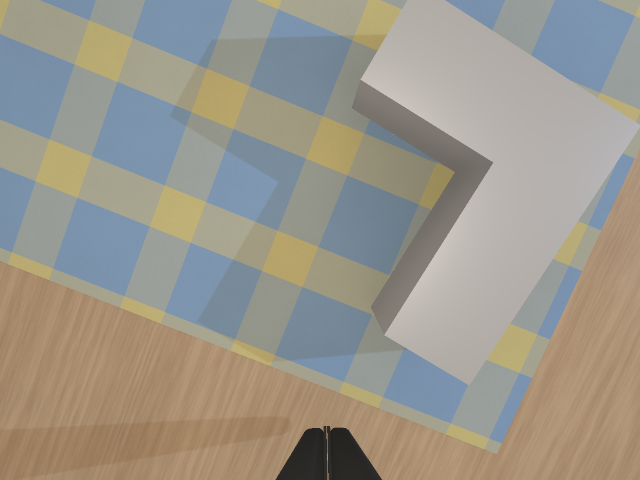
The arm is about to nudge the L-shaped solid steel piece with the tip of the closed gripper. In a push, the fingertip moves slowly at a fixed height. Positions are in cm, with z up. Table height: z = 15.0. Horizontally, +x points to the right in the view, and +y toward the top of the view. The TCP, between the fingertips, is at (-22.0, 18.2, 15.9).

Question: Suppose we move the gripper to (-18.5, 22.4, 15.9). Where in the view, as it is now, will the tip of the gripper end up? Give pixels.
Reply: (443, 305)

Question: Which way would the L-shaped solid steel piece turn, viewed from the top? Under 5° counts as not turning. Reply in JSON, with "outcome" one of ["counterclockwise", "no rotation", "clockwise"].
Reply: {"outcome": "counterclockwise"}

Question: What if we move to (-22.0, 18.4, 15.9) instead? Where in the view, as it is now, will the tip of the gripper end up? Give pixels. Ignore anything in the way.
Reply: (328, 429)

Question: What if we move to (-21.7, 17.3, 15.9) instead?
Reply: (335, 464)
